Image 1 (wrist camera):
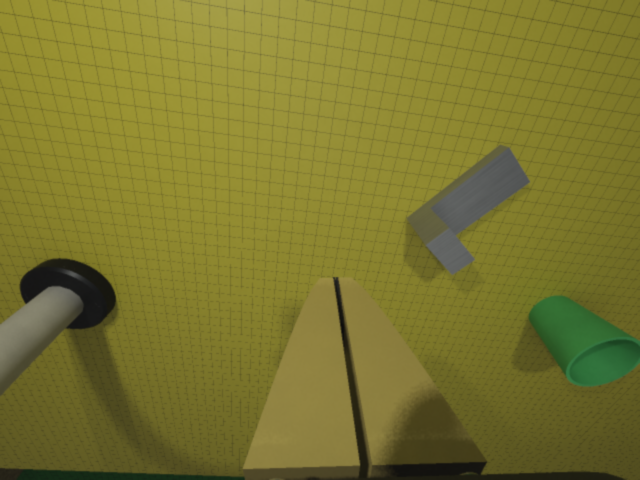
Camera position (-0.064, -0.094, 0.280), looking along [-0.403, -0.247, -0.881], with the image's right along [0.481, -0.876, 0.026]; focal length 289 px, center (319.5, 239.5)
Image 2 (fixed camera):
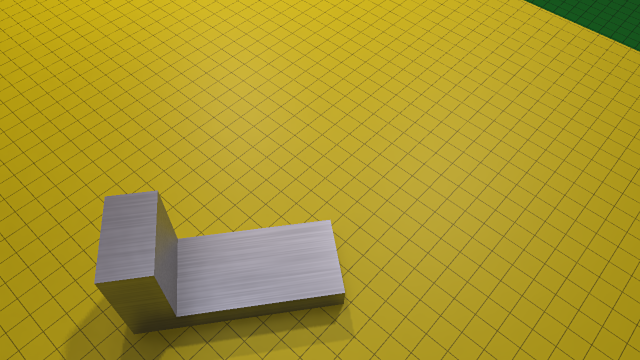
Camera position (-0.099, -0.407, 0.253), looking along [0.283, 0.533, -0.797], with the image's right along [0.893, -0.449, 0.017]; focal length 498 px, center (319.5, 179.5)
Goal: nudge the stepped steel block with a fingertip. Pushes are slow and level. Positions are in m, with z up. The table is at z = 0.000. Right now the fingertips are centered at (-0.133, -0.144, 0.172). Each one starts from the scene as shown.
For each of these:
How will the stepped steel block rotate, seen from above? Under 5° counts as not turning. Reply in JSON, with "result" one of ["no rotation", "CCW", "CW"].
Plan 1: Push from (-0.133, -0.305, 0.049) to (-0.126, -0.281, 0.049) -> {"result": "CW"}
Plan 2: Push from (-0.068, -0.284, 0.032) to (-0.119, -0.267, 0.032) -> {"result": "no rotation"}
